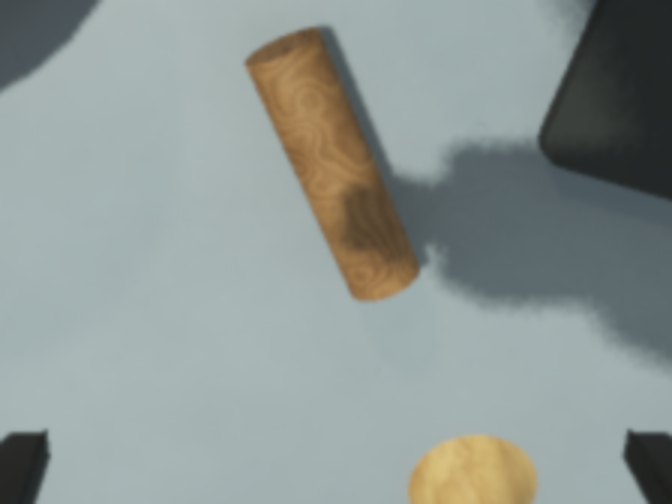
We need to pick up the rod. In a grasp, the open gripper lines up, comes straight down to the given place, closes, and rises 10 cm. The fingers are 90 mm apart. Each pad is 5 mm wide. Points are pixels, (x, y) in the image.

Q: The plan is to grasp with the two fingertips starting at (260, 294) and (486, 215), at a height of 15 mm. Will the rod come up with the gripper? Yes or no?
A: Yes
